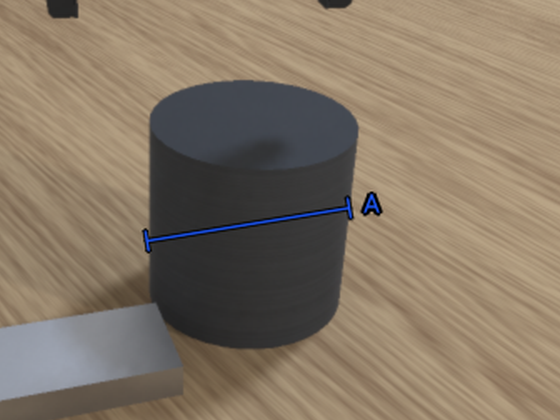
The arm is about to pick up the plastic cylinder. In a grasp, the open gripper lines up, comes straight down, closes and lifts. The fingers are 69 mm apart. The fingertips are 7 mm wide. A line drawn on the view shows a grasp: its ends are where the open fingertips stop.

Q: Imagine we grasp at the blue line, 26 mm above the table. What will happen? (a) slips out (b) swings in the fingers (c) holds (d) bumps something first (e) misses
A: c
